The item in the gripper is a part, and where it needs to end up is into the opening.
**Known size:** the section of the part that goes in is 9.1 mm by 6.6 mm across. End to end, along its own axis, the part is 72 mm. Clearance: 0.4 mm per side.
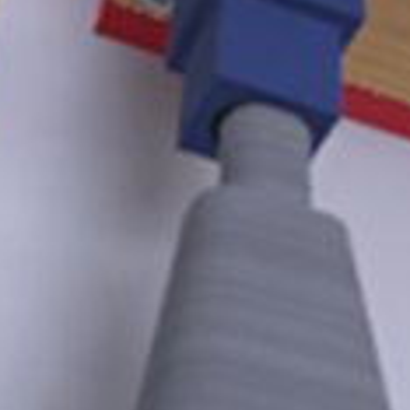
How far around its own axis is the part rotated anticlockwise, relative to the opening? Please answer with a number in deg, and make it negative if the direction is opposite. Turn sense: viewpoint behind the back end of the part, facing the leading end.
-1.1

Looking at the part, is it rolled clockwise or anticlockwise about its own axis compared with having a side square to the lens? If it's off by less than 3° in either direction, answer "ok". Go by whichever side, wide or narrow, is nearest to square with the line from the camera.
Clockwise

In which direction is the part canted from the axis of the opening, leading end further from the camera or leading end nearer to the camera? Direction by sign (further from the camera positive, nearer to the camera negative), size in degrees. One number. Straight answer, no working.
-0.3

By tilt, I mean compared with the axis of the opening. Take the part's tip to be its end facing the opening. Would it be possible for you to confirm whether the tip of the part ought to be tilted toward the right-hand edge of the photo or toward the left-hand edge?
It ought to be tilted toward the right-hand edge.

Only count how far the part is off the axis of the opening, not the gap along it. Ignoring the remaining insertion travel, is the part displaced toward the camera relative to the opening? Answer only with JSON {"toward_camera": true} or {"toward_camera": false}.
{"toward_camera": true}

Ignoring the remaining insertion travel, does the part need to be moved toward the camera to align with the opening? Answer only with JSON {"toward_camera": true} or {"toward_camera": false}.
{"toward_camera": false}
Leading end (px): [265, 132]
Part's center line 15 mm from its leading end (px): [264, 245]
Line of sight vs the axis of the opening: 43.5°
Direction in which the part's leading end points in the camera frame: [0.09, -0.78, 0.62]
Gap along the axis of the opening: 1.5 mm
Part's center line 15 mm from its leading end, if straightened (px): [259, 244]
